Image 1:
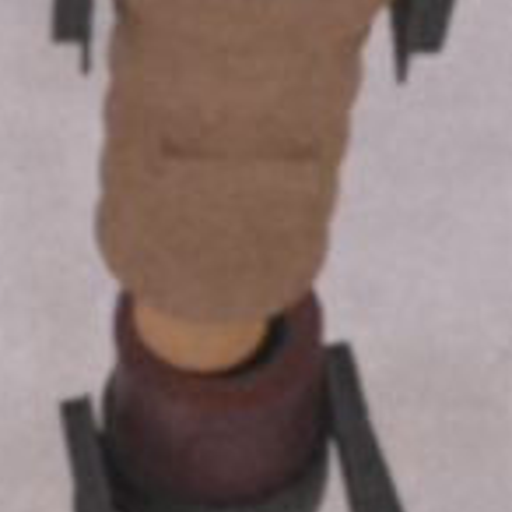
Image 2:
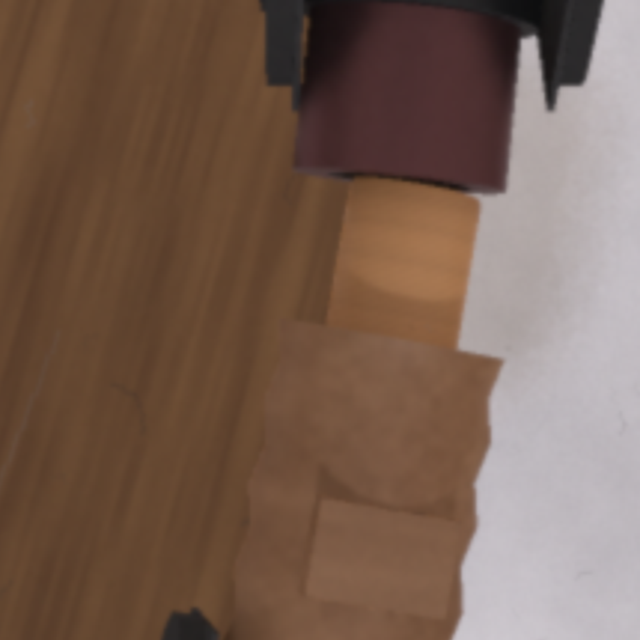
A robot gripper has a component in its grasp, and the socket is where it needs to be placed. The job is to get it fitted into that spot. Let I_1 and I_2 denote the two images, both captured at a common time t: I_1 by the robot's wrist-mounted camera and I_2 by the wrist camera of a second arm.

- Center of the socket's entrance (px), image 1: x=218, y=320
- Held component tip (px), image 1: x=199, y=317
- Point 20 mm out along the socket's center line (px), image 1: x=221, y=177
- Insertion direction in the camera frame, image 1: [0.04, 0.67, 0.74]
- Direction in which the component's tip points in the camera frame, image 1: [-0.03, 0.66, 0.75]
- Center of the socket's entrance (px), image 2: x=398, y=181
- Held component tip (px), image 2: x=416, y=189
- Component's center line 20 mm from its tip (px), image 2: x=377, y=416
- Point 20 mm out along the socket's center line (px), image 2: x=374, y=411
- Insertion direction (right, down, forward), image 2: [0.11, -0.99, 0.10]
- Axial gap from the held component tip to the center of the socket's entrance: 0.5 mm
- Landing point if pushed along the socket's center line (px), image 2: x=417, y=183
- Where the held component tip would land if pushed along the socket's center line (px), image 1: x=199, y=320

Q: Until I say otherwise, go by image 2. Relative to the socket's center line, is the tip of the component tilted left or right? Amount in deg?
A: 4 deg right

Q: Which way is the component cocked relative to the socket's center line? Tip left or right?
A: Right

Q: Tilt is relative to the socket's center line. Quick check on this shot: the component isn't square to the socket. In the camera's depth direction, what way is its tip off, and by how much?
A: Away from the camera, 2°

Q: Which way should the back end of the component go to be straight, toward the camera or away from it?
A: Away from the camera, by 2°.

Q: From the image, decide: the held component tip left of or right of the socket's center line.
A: Right

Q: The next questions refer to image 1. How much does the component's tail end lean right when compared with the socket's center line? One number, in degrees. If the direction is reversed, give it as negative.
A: +4
